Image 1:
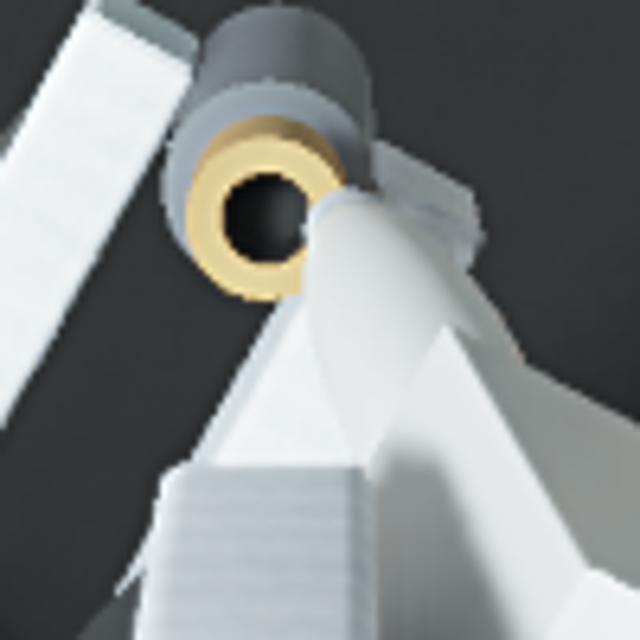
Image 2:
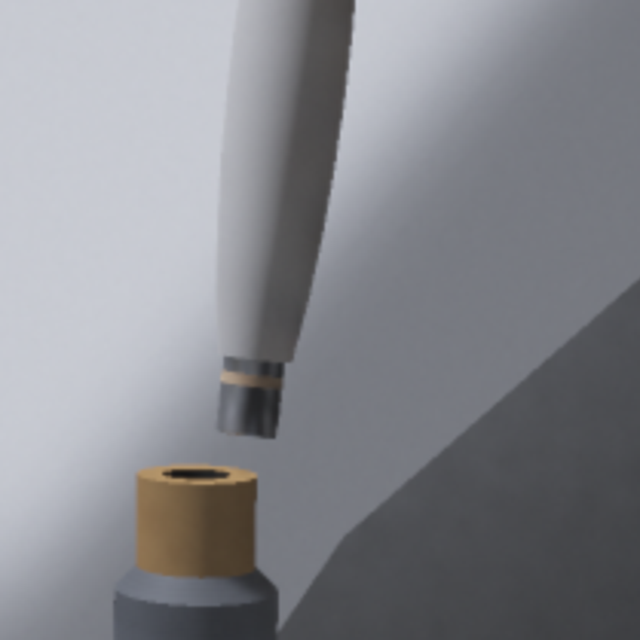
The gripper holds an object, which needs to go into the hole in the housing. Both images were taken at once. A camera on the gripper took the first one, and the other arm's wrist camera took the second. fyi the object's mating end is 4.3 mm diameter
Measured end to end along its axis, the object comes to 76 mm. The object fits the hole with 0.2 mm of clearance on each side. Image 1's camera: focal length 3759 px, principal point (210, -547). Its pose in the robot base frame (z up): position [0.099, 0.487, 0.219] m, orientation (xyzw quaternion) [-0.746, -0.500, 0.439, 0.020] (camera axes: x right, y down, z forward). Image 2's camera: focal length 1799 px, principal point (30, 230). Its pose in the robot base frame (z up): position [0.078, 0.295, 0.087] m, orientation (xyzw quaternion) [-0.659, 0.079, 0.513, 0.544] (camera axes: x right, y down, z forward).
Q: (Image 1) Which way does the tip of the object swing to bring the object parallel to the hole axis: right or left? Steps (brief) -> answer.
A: Tip at (346, 230)
50 mm back along its center line: (513, 547)
If it were straight, that would be at (348, 525)
The difference has a component of 165.3 px right
At about 27.35 px/mm, that's 165.3 / 27.35 = 6.0 mm
Its tail end leans asin(6.0 / 50) = 7° that way, so its tip points left
So: Right
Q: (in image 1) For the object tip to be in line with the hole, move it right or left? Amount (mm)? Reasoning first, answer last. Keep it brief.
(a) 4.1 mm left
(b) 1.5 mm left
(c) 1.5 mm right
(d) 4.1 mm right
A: Tip at (346, 230), hole at (266, 219)
Gap along the axis ≈ 2.5 mm
Pushed straight in, it lands at (346, 219)
Its miss has a component of 80.2 px right
Scale that way ≈ 19.78 px/mm
Offset = 80.2 / 19.78 = 4.1 mm
So: a
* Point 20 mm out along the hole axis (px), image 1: (257, 312)
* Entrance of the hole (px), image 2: (196, 474)
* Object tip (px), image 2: (245, 434)
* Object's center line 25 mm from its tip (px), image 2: (287, 79)
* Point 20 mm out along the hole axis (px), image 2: (198, 184)
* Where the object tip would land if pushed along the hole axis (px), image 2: (245, 470)
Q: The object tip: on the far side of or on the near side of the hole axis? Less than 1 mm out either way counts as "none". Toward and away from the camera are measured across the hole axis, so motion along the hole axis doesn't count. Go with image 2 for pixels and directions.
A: Far side
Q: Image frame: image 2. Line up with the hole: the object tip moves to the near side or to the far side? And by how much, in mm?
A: Near side, 2.2 mm
